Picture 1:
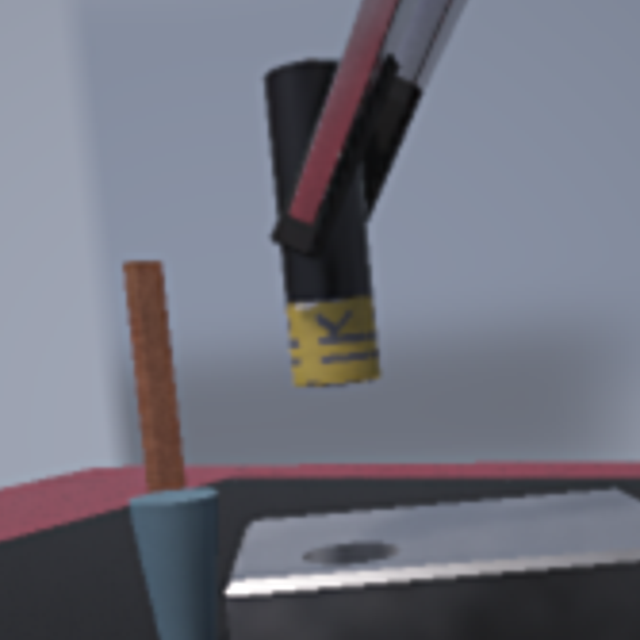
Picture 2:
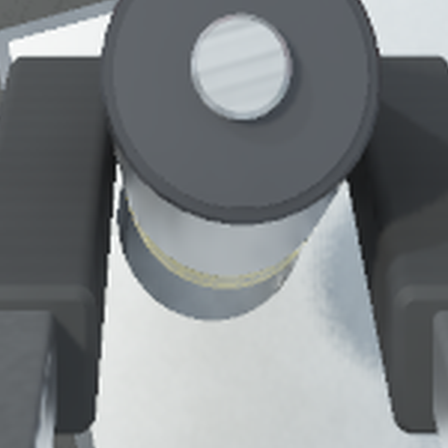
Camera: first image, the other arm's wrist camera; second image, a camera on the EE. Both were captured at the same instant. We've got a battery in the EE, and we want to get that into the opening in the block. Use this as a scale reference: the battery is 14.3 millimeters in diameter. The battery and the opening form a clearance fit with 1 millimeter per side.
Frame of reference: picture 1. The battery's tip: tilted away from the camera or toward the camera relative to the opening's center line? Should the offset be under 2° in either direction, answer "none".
none
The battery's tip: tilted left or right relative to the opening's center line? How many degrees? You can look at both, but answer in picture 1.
0°
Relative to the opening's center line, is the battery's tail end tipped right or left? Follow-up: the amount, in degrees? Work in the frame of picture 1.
0°
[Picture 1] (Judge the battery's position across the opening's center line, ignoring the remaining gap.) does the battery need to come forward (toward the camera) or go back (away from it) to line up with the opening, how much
forward, 0.6 mm
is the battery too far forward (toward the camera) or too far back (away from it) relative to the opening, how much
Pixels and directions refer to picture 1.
too far back, 0.6 mm
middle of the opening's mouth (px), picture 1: [351, 553]
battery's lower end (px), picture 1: [337, 383]
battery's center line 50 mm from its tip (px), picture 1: [307, 70]
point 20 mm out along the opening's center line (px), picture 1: [340, 433]
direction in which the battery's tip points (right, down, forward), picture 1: [0.10, 0.99, 0.09]
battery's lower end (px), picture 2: [224, 180]
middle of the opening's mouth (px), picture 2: [211, 215]
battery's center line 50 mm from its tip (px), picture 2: [240, 69]
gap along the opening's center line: 28.2 mm
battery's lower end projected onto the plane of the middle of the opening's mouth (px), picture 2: [218, 216]
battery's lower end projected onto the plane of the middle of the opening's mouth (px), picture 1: [352, 552]
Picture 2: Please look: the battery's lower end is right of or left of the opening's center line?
right
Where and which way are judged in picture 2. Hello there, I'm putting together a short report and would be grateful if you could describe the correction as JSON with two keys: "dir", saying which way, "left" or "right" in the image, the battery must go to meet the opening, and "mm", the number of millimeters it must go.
{"dir": "left", "mm": 0.6}
